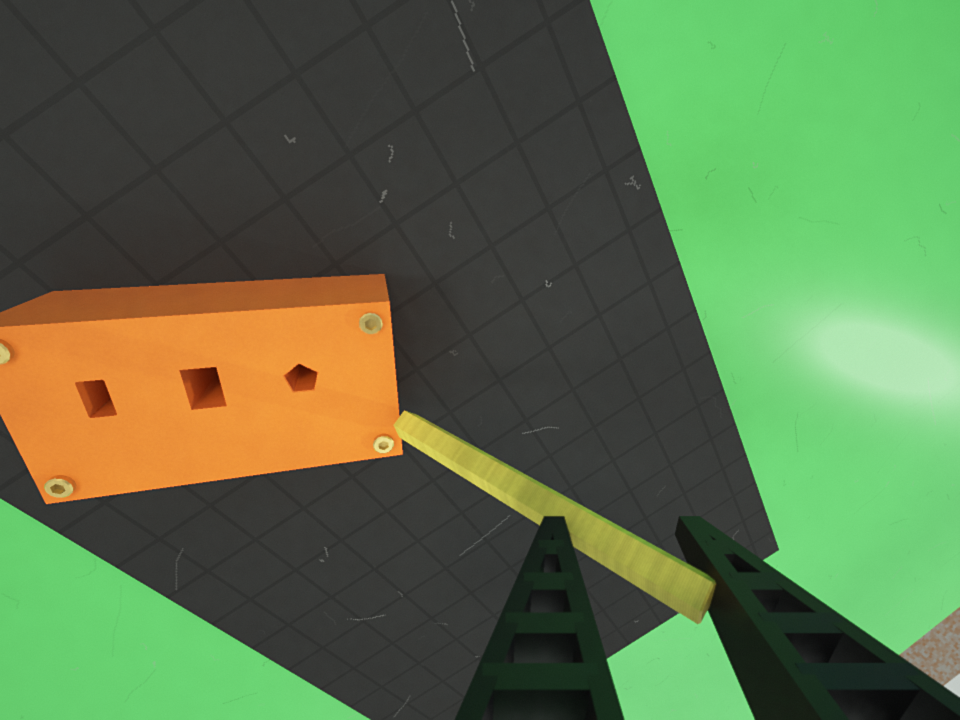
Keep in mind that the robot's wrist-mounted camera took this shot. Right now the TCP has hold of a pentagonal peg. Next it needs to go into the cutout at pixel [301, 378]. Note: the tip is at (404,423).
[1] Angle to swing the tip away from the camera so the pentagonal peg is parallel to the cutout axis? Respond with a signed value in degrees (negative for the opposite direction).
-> -6
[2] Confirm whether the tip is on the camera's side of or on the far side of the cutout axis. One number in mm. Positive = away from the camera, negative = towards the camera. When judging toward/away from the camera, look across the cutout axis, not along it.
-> 13
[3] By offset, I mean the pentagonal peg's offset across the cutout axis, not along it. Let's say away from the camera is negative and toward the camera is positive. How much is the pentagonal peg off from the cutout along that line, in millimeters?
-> -13 mm
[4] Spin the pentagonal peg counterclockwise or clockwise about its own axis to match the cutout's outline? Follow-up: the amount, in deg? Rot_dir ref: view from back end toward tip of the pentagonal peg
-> 0°
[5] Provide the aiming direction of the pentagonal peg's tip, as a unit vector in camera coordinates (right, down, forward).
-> [-0.72, -0.27, 0.64]
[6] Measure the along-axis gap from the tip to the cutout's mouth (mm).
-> 2
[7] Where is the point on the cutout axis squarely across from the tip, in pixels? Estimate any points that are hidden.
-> (300,382)
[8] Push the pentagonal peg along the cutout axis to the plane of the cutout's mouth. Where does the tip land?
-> (404,419)
